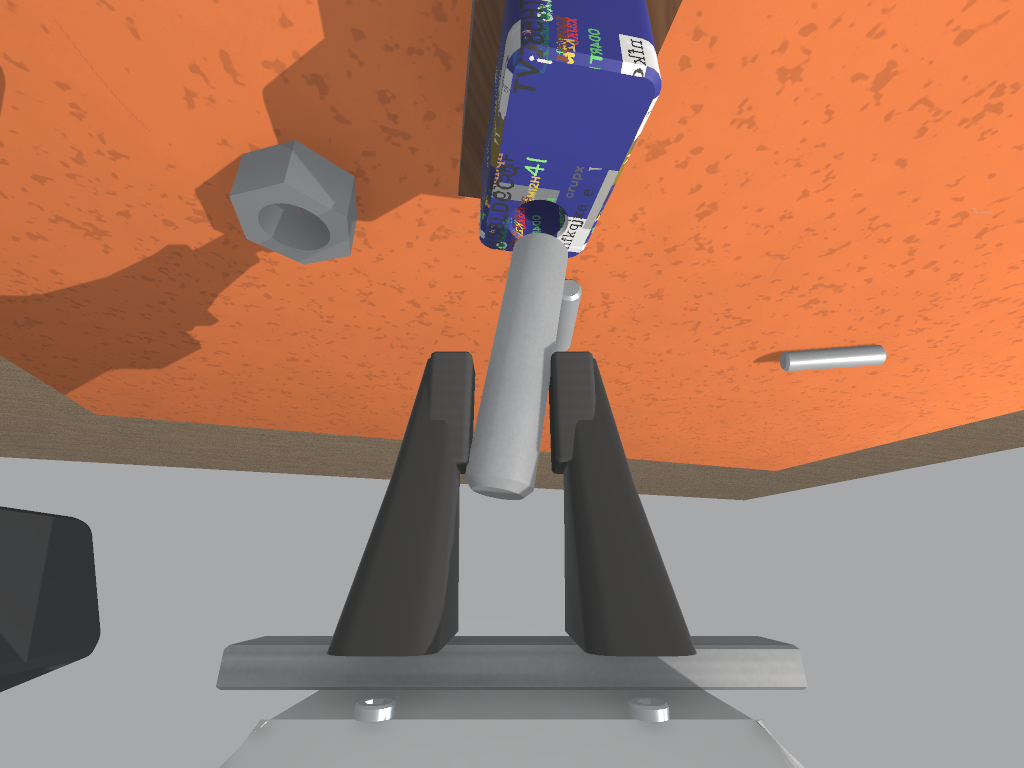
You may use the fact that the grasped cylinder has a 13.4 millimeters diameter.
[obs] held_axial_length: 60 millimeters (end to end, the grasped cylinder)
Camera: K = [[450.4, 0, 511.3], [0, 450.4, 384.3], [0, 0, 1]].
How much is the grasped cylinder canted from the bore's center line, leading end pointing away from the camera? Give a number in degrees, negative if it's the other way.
3
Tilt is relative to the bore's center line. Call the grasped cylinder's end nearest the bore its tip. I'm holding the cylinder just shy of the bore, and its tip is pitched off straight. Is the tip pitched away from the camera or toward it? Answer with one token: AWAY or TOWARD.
AWAY
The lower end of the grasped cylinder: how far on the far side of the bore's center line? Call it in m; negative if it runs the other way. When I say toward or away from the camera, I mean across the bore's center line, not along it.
0.0003
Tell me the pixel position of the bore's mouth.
[538, 223]
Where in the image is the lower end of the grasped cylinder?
[541, 247]
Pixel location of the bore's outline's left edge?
[511, 224]
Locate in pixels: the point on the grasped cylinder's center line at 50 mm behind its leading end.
[506, 442]
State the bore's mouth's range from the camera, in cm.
12.0 cm
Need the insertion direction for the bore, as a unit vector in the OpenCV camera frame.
[0.00, -0.92, 0.39]
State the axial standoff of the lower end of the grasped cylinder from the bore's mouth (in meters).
0.0076 m
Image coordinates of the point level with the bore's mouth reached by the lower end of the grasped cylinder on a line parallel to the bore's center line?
[540, 223]
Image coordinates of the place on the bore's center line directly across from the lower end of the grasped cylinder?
[538, 247]
